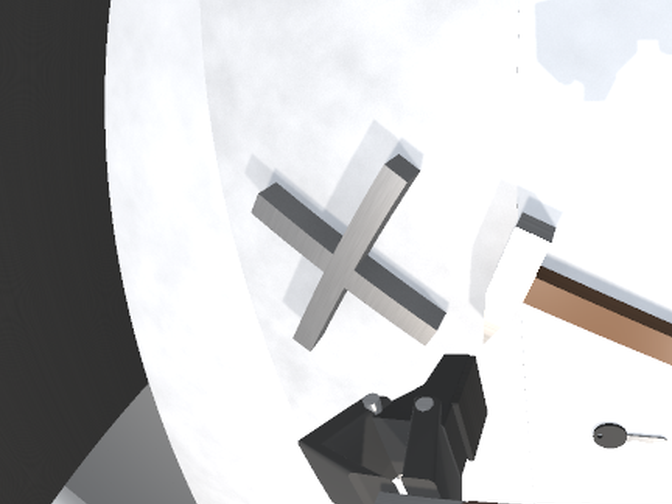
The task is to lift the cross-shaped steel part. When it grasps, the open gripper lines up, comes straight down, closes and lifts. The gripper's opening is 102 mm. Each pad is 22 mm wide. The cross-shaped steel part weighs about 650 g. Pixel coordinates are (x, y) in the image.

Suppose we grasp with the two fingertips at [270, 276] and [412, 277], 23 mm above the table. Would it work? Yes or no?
No
